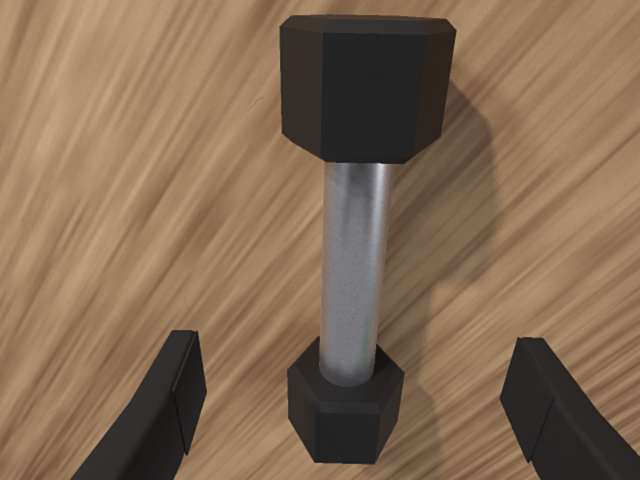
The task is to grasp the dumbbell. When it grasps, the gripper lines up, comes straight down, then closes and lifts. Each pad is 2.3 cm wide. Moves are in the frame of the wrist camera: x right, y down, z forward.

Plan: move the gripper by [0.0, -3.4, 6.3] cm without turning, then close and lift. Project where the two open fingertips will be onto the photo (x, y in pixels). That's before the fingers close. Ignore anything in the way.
[242, 242] and [444, 246]

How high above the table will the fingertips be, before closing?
0.4 cm

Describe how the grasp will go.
It's held firmly, and lifts cleanly.

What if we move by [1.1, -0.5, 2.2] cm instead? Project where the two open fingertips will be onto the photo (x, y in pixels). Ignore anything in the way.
[253, 329] and [512, 334]

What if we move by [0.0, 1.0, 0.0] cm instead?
[202, 398] and [507, 404]

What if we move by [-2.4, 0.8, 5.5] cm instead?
[180, 345] and [392, 350]

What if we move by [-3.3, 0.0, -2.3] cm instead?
[35, 388] and [407, 397]

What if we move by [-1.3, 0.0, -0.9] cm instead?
[142, 371] and [470, 378]

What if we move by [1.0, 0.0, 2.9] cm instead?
[254, 339] and [501, 344]

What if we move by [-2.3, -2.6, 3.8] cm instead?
[166, 262] and [400, 267]
